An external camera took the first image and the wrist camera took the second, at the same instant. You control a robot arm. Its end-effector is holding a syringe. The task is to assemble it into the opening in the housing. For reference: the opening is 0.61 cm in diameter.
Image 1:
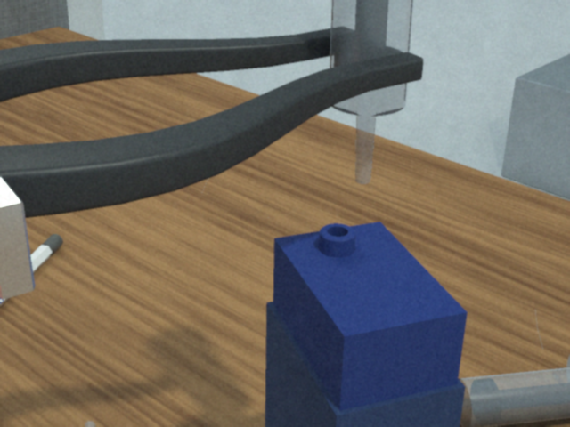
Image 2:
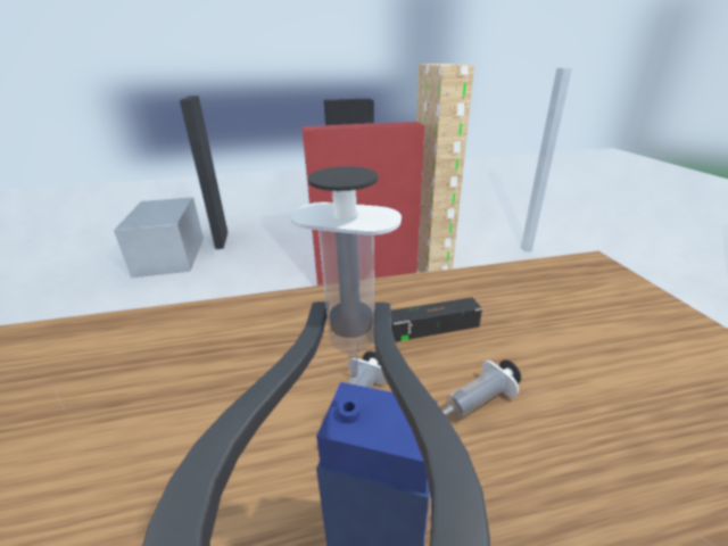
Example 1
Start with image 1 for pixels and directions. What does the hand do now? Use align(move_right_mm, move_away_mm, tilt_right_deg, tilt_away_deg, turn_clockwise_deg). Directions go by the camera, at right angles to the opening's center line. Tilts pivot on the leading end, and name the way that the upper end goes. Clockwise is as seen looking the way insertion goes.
align(-6.2, -1.5, 1, 0, 0)
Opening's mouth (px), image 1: (337, 231)
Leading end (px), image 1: (362, 180)
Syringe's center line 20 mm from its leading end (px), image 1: (366, 113)
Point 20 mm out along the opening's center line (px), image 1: (341, 168)
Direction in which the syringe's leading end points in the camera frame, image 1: [-0.01, 0.89, 0.46]
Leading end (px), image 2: (354, 374)
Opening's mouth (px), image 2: (348, 406)
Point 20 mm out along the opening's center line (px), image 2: (347, 376)
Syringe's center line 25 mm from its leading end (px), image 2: (351, 333)
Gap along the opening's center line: 16 mm
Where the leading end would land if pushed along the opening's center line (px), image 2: (355, 397)
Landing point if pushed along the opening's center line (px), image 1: (359, 230)
